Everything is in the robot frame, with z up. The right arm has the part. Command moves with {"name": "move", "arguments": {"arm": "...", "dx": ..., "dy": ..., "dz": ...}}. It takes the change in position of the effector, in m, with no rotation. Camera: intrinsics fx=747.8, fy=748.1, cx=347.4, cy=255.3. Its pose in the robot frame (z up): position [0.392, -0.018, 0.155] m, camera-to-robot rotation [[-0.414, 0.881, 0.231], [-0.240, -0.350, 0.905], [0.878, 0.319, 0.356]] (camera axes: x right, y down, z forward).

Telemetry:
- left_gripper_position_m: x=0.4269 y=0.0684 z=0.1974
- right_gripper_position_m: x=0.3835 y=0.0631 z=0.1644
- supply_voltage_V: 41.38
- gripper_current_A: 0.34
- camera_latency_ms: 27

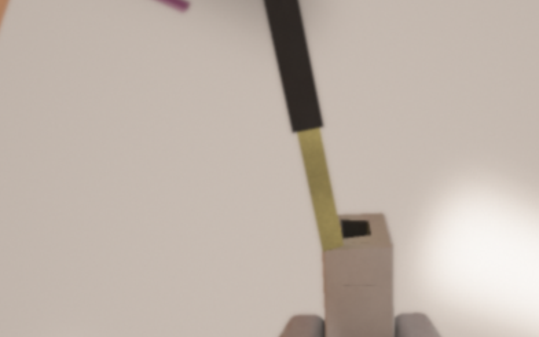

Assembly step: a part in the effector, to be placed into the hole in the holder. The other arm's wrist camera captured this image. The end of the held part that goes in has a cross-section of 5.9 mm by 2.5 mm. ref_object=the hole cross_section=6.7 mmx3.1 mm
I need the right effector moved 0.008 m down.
{"name": "move", "arguments": {"arm": "right", "dx": 0.0000, "dy": 0.0000, "dz": -0.0080}}
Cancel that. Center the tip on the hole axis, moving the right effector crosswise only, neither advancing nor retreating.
{"name": "move", "arguments": {"arm": "right", "dx": -0.0018, "dy": 0.0045, "dz": 0.0036}}
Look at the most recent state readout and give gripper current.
0.34 A
